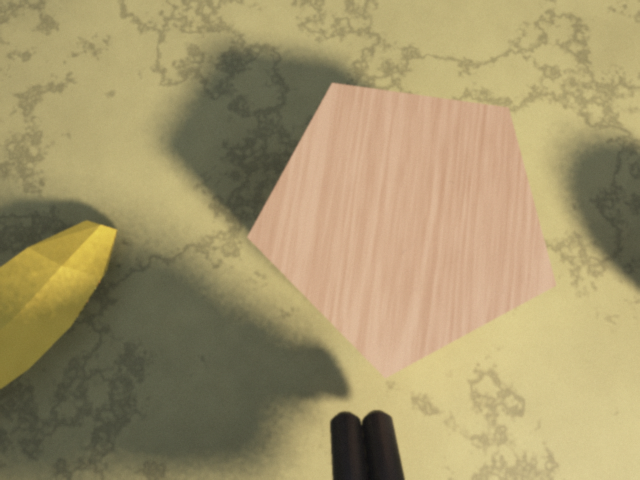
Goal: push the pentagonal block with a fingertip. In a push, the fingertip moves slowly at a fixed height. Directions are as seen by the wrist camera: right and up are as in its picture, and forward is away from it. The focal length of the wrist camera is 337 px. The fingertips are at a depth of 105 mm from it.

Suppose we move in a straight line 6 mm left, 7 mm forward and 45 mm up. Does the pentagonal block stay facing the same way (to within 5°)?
No
